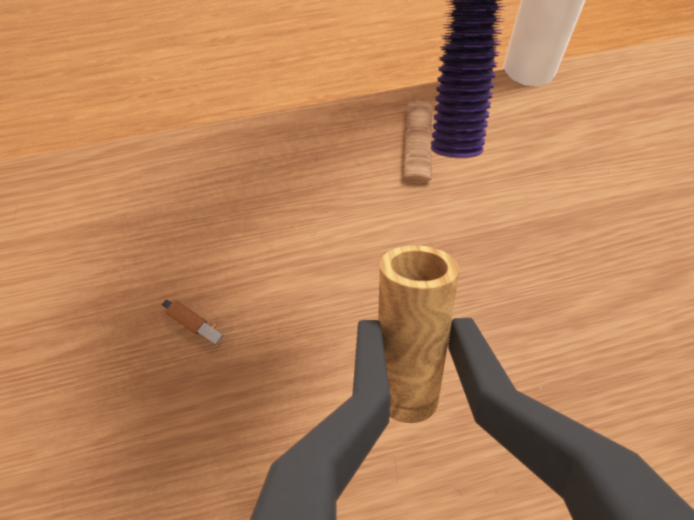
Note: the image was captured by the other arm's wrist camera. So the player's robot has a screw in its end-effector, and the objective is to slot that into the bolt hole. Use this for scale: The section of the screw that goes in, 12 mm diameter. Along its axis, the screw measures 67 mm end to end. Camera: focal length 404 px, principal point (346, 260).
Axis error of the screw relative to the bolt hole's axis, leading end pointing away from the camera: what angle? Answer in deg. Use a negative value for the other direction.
0.0
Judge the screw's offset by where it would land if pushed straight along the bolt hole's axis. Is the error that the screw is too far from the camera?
Yes
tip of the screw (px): (456, 150)
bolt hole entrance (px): (419, 265)
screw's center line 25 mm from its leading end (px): (473, 22)
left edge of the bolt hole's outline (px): (390, 261)
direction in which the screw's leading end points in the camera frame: [0.02, 0.85, 0.53]
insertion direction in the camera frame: [0.02, 0.85, 0.53]
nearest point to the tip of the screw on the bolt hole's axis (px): (428, 165)
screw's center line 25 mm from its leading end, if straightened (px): (473, 22)
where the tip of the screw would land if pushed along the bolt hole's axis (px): (444, 243)
